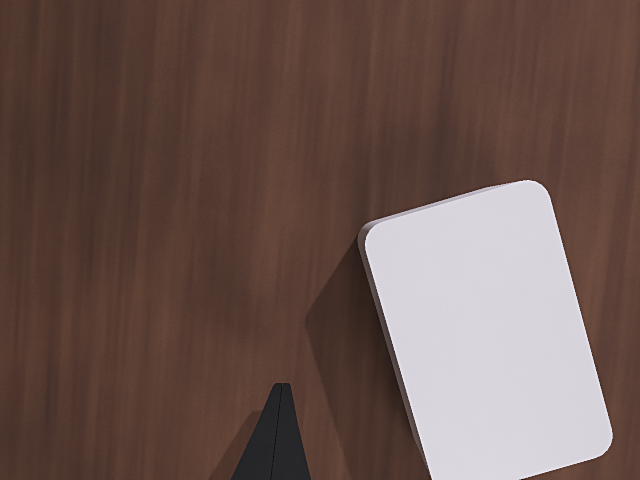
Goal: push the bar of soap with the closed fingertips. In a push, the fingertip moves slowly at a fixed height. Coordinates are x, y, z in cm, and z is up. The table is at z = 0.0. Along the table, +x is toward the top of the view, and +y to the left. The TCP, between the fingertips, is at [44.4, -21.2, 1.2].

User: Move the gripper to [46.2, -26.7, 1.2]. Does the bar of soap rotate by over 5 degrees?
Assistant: No.
